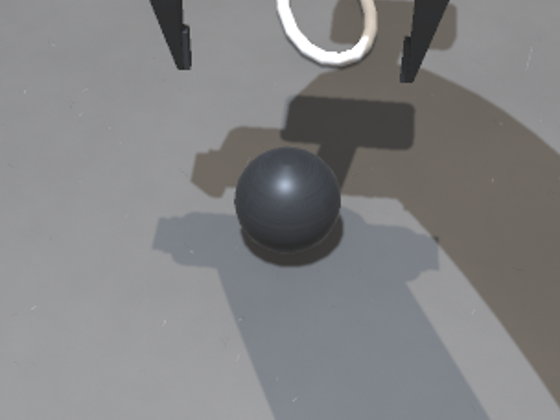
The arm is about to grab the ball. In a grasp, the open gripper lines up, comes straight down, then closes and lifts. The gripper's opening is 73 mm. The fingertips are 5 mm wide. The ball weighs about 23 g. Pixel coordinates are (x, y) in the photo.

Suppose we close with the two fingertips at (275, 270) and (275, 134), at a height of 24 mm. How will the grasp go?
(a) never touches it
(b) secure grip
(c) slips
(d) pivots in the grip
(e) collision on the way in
b
